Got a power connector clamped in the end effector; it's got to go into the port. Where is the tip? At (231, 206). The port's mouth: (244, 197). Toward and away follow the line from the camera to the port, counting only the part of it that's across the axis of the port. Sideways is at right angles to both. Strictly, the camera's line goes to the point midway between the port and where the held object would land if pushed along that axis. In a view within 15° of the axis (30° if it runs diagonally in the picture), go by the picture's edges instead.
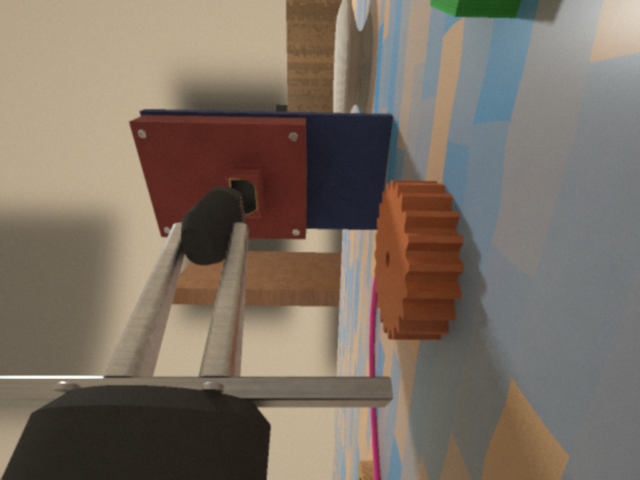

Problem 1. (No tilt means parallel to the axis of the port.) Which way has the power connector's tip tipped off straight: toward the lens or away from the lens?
Toward the lens, by 4°.
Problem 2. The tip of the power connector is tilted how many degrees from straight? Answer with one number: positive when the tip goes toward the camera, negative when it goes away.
+4°
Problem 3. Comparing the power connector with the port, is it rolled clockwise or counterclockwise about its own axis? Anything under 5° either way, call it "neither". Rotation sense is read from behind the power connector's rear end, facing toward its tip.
neither
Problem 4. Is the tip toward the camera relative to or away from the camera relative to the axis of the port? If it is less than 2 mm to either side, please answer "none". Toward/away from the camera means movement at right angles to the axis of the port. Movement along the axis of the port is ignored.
Toward
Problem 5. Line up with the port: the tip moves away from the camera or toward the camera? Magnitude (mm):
Away, 5.9 mm
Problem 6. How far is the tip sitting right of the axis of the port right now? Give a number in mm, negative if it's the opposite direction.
-3.2
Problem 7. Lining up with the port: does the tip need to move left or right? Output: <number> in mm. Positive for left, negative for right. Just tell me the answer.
-3.2
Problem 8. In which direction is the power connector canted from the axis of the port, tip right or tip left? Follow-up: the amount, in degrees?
Right, 6°
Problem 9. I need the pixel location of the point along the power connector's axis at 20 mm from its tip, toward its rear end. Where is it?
(212, 229)
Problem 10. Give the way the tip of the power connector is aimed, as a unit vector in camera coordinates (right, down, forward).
[0.13, -0.53, 0.84]
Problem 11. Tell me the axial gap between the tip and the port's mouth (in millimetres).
24.4 mm
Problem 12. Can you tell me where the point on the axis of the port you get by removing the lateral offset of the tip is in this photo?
(233, 220)
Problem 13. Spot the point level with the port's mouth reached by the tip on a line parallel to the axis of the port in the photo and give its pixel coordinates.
(243, 185)
